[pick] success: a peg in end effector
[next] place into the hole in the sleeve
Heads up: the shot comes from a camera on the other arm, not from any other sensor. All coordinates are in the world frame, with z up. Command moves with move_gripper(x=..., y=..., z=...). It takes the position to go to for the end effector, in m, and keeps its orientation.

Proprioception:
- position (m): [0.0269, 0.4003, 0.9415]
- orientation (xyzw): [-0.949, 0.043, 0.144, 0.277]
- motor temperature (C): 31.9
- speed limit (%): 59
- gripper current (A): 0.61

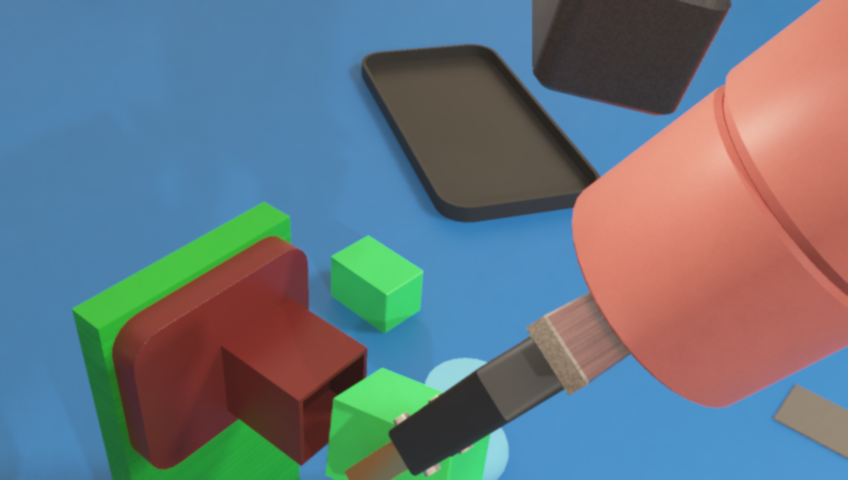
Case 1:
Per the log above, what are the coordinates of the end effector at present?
[0.0269, 0.4003, 0.9415]
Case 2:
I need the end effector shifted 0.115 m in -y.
move_gripper(x=0.0269, y=0.2853, z=0.9415)
